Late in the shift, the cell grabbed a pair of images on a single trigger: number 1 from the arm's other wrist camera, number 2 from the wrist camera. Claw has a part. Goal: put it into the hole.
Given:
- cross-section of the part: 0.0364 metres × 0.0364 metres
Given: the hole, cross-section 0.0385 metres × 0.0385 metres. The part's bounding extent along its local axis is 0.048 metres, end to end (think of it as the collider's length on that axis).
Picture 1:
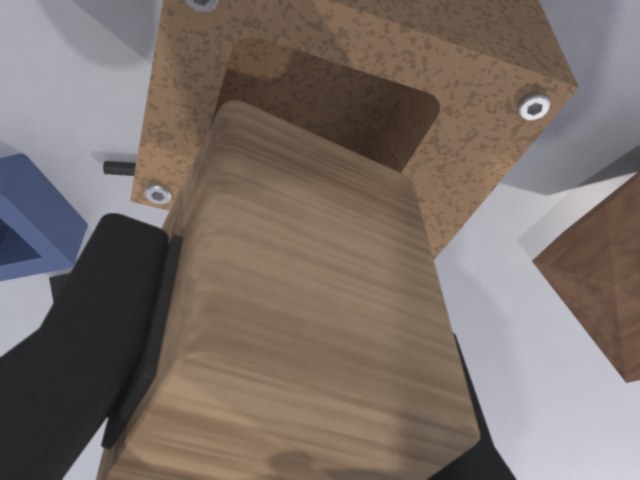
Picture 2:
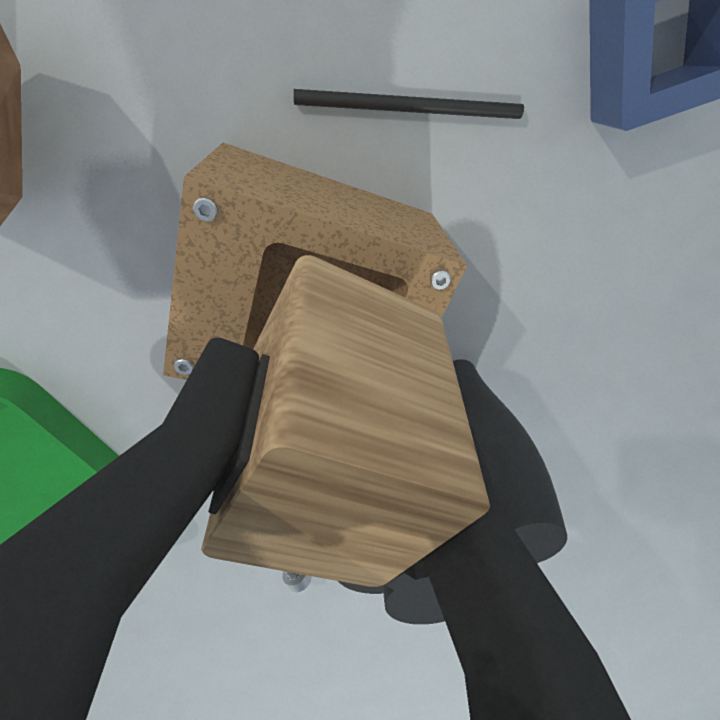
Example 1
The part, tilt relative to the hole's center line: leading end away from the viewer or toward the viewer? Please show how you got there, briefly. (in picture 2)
If it were straight, the part would be seen about 33° from end-on
It's seen about 40° from end-on
Its tail end leans 40 - 33 = 7° away from the viewer, so its leading end points toward the viewer
Answer: Toward
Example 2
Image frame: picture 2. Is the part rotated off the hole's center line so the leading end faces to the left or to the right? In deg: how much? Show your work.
Leading end at (341, 341)
30 mm back along its center line: (339, 441)
If it were straight, that would be at (347, 427)
The difference has a component of 7.4 px to the left
At about 5.27 px/mm, that's 7.4 / 5.27 = 1.4 mm
Its tail end leans asin(1.4 / 30) = 3° that way, so its leading end points to the right
Answer: Right, 3°
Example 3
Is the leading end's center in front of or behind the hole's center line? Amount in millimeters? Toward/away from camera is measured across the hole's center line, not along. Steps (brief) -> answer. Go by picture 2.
Picture 2: leading end at (341, 341), hole at (321, 324)
Picture 1: leading end at (280, 216), hole at (310, 148)
Let g be the gap along the axis, d the offset away from picture 2's camera, and s the offset to the right in picture 2
s ≈ 5.0 mm
In picture 2 it looks 4.1 mm out along the axis: 0.51 g + 0.86 d - 0.04 s = 4.1
In picture 1 it looks 12.3 mm out along the axis: 0.65 g - 0.76 d = 12.3
Solving: g = 14.6 mm, d = -3.7 mm
Answer: In front, 3.7 mm
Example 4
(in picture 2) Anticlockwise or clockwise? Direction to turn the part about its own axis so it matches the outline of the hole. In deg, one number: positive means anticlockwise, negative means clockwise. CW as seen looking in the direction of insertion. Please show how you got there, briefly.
Across its leading end, its midline runs from (270, 313) to (405, 366)
Matched to the hole, that would run from (267, 322) to (410, 358)
So it's rolled about 9° clockwise
Answer: 9
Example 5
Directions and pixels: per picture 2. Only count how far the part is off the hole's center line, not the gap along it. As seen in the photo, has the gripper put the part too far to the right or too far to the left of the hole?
It has put it too far to the right.
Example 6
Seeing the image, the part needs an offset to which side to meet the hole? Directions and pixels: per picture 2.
The left
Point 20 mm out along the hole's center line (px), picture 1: (307, 225)
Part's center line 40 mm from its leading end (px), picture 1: (277, 412)
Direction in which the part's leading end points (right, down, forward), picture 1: [-0.03, -0.68, 0.74]
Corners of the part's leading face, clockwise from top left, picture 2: (301, 249), (446, 315), (370, 407), (245, 365)
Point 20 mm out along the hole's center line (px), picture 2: (321, 367)
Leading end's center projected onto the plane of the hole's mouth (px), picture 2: (339, 312)
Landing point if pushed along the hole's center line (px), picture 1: (284, 161)
